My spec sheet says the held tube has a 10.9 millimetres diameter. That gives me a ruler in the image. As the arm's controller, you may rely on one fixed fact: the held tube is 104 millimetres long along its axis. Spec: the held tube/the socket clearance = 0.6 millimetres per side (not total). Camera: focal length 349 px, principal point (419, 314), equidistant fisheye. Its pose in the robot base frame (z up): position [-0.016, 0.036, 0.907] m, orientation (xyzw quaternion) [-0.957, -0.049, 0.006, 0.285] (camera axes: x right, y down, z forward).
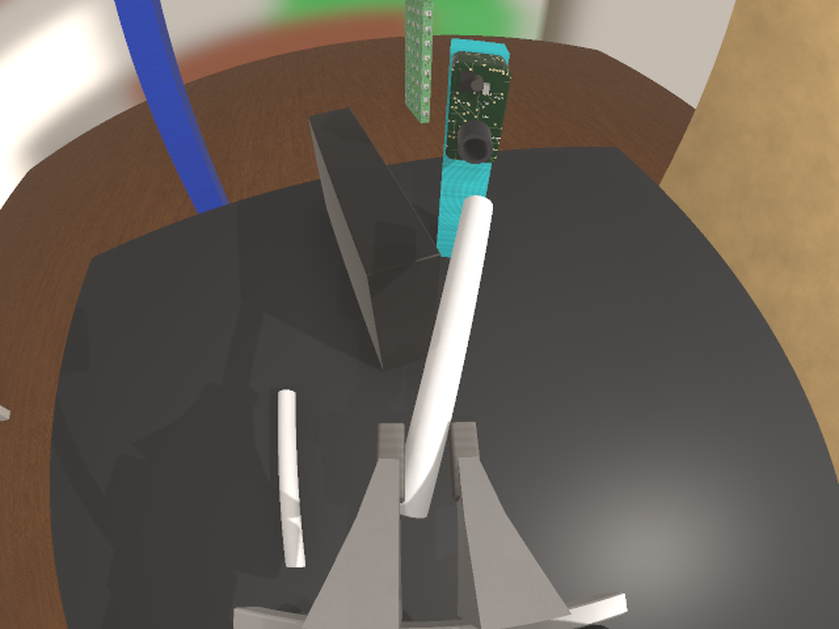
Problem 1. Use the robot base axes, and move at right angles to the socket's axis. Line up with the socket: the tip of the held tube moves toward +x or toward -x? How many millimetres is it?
0.0 mm
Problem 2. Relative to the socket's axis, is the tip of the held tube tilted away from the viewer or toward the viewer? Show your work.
If it were straight, the held tube would be seen about 39° from end-on
It's seen about 51° from end-on
Its back end leans 51 - 39 = 12° away from the viewer, so its tip points toward the viewer
So: Toward
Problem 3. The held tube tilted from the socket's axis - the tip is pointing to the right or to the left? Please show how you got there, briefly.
Tip at (478, 205)
50 mm back along its center line: (451, 335)
If it were straight, that would be at (480, 322)
The difference has a component of 30.5 px to the left
At about 3.5 px/mm, that's 30.5 / 3.5 = 8.7 mm
Its back end leans asin(8.7 / 50) = 10° that way, so its tip points to the right
So: Right
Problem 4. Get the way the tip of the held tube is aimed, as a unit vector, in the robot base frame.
[0.14, 0.96, 0.22]
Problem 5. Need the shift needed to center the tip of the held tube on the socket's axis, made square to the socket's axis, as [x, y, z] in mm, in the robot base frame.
[0.0, 0.0, -1.2]
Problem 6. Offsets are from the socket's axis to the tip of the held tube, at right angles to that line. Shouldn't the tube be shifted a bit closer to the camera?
No
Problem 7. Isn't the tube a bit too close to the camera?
Yes
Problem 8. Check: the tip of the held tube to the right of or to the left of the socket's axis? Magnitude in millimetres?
Right, 0.2 mm
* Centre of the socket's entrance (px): (475, 149)
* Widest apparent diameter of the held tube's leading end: 30 px
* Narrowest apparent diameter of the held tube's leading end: 18 px
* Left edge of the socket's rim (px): (462, 150)
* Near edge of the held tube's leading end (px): (477, 195)
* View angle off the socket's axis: 29°
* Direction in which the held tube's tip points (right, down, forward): [0.24, -0.91, 0.34]
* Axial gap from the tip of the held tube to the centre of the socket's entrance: 43.7 mm
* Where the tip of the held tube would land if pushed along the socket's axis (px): (475, 147)
